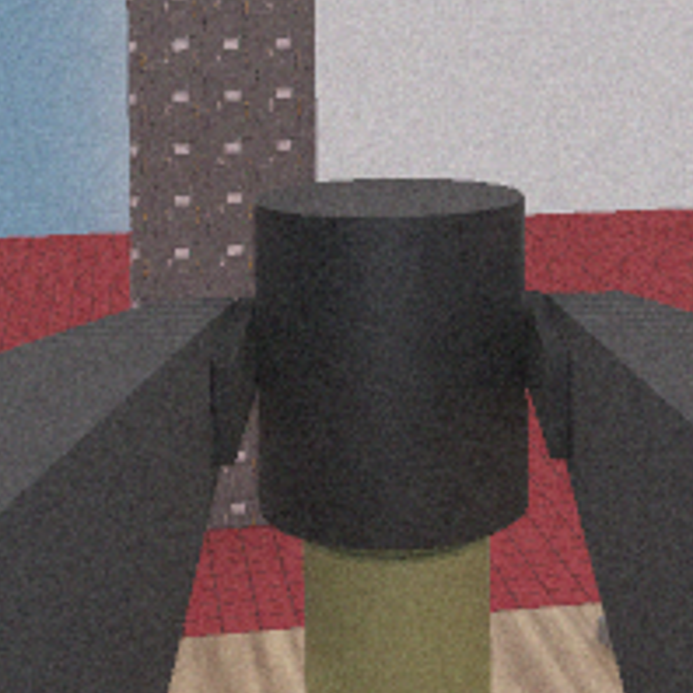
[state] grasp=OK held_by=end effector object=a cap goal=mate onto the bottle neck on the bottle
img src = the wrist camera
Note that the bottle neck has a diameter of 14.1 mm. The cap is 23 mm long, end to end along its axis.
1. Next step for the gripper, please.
It's lined up and straight, so push it straight on.

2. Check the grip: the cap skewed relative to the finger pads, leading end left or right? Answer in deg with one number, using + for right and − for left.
0

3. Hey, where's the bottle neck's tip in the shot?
[396, 527]

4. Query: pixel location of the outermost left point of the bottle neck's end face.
[303, 528]

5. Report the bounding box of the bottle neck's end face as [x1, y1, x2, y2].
[303, 496, 489, 560]

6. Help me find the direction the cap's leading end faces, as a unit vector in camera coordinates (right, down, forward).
[0.02, 1.00, 0.00]

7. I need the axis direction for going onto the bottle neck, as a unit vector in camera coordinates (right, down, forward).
[0.02, 1.00, 0.00]

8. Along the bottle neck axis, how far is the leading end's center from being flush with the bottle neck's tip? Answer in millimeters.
1.8 mm

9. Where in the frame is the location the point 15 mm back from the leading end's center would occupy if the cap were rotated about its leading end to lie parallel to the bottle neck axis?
[390, 305]

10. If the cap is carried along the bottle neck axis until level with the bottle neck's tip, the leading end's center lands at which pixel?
[394, 527]
